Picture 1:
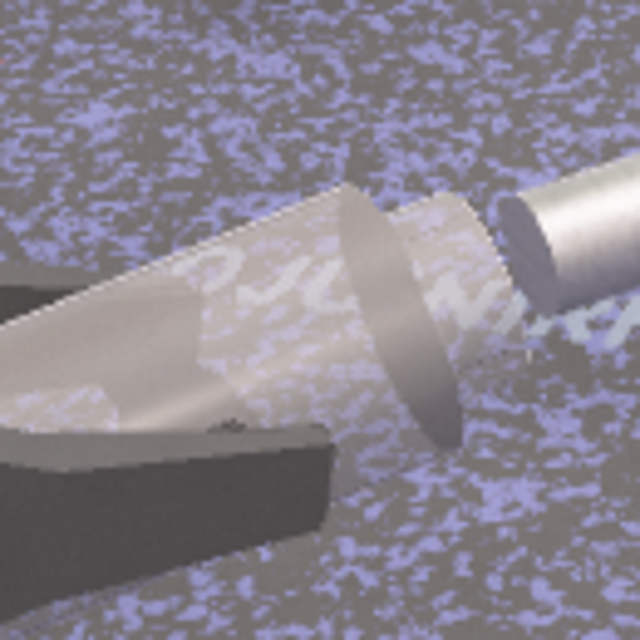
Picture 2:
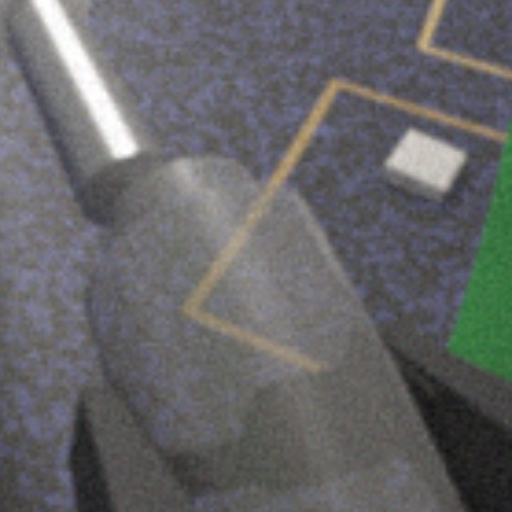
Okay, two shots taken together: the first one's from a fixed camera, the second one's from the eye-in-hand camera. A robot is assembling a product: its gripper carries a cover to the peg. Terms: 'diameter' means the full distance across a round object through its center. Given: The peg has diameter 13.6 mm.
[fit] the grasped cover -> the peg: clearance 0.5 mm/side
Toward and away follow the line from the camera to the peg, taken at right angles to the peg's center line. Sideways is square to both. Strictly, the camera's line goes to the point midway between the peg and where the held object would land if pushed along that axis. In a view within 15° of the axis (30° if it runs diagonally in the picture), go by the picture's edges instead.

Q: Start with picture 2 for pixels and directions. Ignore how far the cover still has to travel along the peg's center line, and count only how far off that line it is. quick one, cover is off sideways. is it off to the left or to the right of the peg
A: to the right
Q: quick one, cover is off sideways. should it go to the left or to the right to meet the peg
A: to the left
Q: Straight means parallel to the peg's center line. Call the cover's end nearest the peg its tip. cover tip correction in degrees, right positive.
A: -4
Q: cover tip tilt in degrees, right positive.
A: 4
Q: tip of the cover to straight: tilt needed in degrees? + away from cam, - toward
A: +4°
